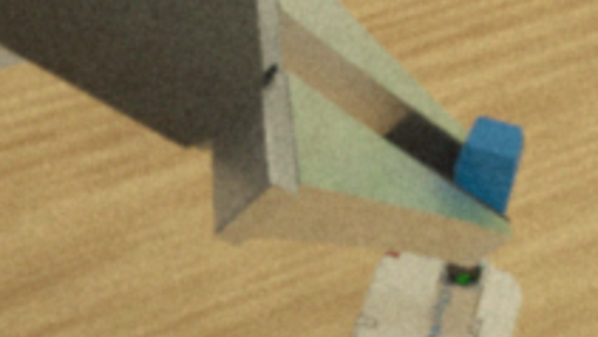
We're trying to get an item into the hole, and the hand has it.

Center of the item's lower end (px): [463, 262]
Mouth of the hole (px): [464, 271]
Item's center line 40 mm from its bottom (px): [495, 137]
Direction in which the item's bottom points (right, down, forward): [-0.07, 0.69, 0.72]
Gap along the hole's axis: 2.8 mm
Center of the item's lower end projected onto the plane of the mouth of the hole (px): [461, 270]
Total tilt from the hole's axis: 0 degrees
